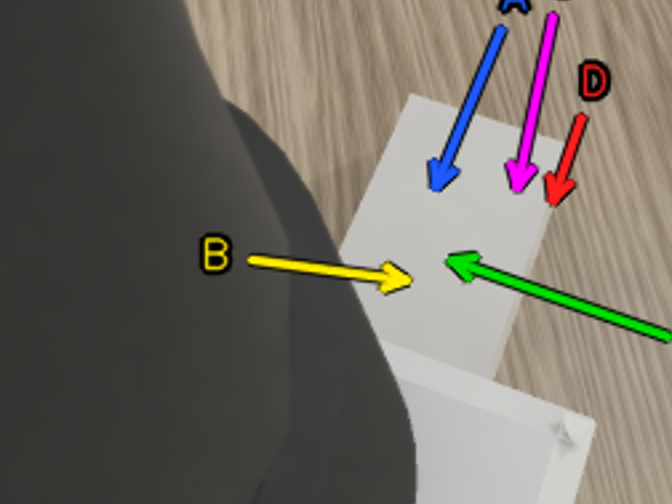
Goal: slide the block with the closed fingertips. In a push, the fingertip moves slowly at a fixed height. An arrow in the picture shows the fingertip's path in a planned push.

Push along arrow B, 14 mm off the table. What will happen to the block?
It slides, and turns counterclockwise by about 20° (seen from above).
